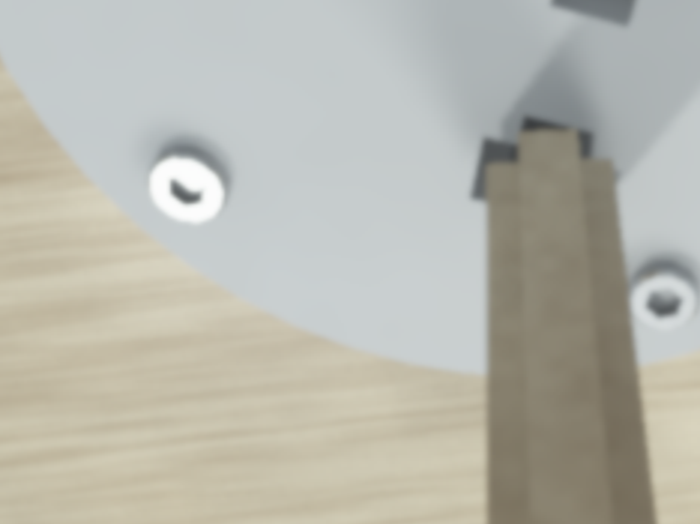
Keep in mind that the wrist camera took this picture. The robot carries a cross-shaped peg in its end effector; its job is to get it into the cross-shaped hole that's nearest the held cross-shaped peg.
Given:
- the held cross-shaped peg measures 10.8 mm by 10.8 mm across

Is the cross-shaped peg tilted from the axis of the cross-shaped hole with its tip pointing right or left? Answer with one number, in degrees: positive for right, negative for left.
-6
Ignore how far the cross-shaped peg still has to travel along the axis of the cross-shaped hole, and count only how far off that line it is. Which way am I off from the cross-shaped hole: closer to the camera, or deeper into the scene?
Closer to the camera.
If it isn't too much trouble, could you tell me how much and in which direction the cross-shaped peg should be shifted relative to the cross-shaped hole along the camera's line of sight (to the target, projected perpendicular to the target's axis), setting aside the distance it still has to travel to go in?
1.6 mm away from the camera
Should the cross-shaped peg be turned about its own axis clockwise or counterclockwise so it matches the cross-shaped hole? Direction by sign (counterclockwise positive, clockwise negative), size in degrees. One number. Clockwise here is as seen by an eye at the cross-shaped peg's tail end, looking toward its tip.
-16
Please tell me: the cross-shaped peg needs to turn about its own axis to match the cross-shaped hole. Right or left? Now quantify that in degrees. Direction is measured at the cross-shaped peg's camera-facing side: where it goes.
Right, 16°
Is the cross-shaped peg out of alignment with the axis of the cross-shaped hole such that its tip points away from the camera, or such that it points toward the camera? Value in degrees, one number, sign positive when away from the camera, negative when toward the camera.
-1
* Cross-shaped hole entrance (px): (544, 185)
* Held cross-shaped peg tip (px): (550, 186)
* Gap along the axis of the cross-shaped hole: 2.7 mm
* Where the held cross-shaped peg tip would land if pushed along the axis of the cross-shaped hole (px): (552, 169)
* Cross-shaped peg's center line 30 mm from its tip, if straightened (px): (523, 407)
